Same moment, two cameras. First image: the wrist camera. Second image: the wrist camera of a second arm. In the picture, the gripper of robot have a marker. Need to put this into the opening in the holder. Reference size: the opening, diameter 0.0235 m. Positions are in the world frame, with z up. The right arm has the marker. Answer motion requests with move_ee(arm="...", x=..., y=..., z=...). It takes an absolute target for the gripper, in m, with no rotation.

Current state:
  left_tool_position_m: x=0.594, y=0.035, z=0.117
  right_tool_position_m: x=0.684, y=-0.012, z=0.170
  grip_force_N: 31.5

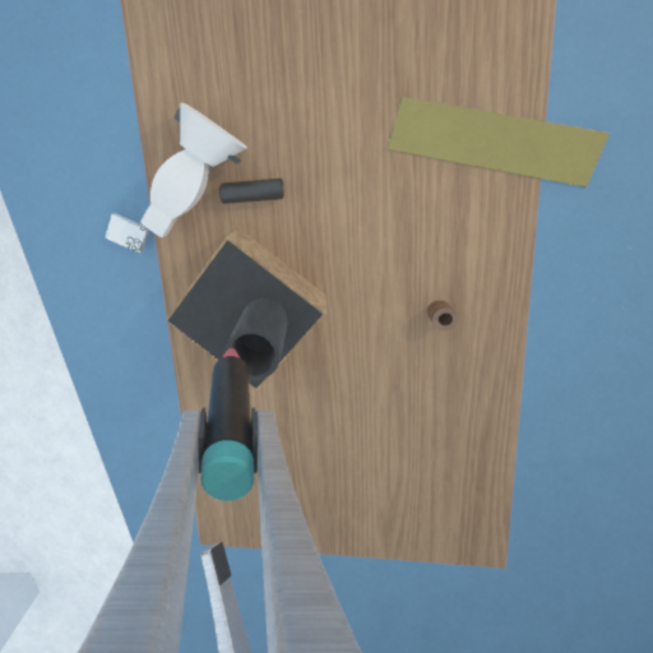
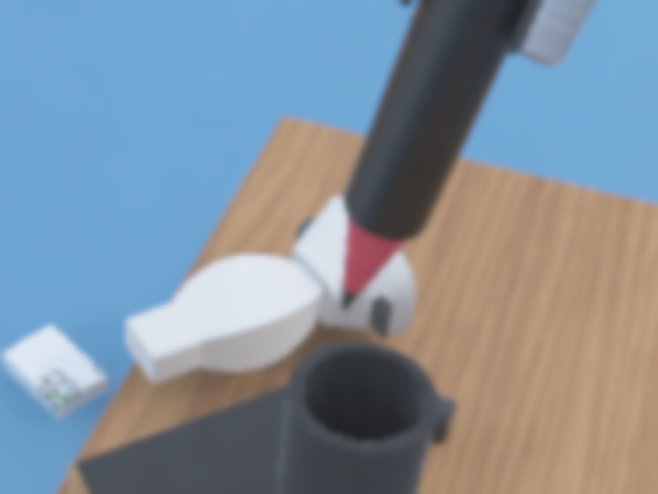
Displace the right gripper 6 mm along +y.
move_ee(arm="right", x=0.684, y=-0.006, z=0.170)
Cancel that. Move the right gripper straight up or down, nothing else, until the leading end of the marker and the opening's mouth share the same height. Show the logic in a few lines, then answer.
Now at x=0.684, y=-0.012, z=0.170
Move by x=0.000, y=0.000, z=-0.011
x: 0.684 + 0.000 = 0.684
y: -0.012 + 0.000 = -0.012
z: 0.170 - 0.011 = 0.159
Answer: move_ee(arm="right", x=0.684, y=-0.012, z=0.159)
